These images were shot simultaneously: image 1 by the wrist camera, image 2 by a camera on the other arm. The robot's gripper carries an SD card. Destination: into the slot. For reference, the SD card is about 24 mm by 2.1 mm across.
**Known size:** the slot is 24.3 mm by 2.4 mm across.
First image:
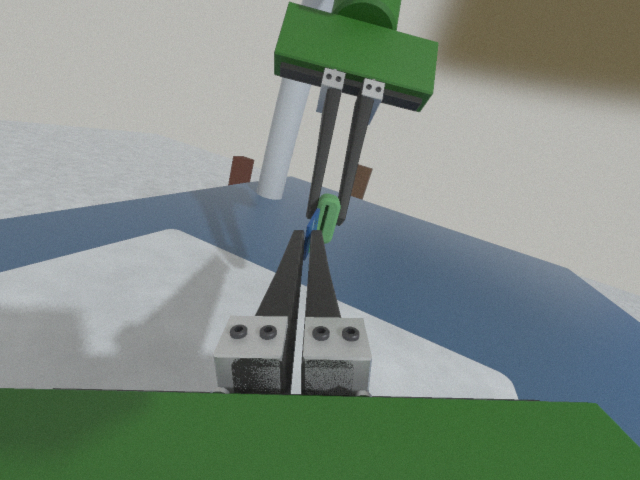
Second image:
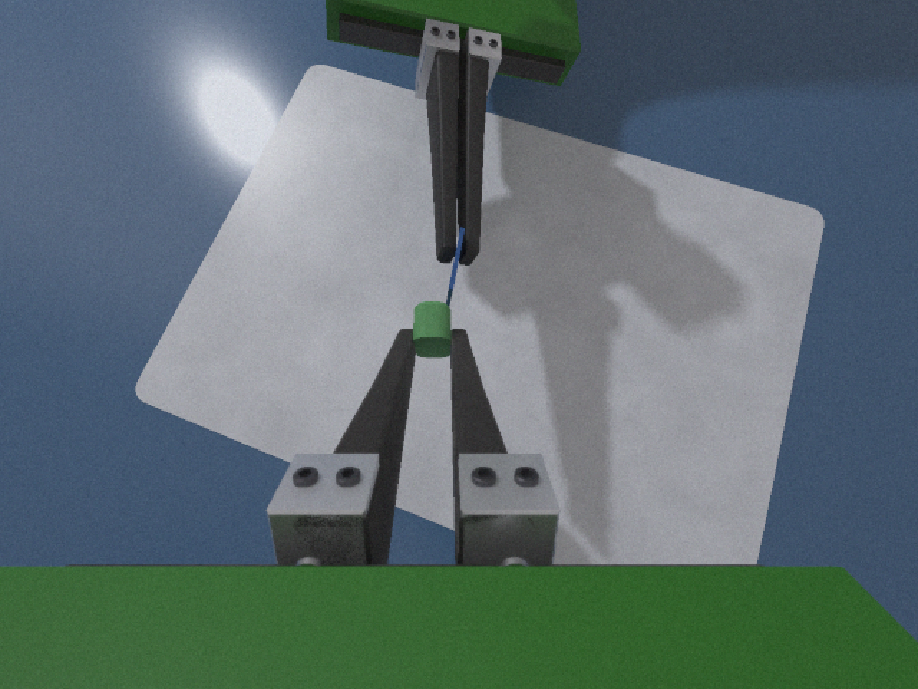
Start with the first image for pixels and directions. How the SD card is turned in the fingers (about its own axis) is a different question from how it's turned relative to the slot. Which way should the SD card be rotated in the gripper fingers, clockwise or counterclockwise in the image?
Counterclockwise
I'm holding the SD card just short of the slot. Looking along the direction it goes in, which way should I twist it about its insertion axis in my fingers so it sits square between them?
Counterclockwise
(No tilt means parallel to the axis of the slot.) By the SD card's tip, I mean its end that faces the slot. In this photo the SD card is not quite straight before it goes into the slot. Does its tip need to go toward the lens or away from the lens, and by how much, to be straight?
Away from the lens, 4°
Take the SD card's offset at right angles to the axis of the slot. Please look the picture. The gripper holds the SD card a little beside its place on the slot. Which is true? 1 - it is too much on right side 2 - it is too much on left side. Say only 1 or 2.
2
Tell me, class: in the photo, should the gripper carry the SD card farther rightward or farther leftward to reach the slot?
It should carry it farther rightward.
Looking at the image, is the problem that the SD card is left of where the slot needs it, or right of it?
It's left of it.
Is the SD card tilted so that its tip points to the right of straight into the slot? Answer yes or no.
yes
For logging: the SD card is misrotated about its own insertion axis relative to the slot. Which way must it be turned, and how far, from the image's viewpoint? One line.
clockwise 4 degrees
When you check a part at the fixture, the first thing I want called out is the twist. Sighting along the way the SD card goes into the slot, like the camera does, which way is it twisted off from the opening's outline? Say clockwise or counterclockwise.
counterclockwise
